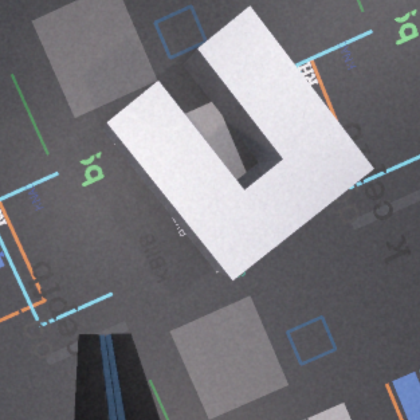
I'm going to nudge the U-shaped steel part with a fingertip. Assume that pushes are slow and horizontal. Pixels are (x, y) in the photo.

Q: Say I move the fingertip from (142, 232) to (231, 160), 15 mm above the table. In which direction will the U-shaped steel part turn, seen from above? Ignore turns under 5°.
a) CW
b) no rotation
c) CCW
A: b
